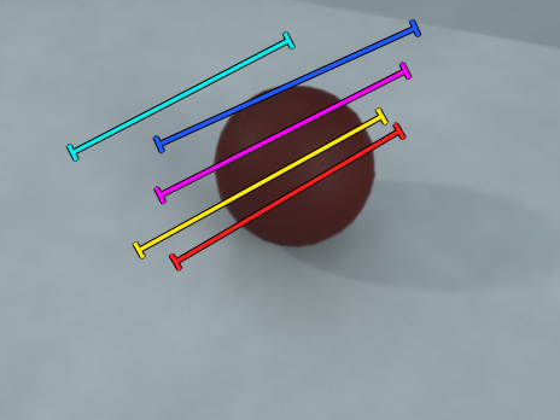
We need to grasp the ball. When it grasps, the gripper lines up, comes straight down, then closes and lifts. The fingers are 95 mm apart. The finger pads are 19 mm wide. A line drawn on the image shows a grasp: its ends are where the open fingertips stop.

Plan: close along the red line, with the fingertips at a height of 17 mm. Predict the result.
It's held firmly, and lifts cleanly.
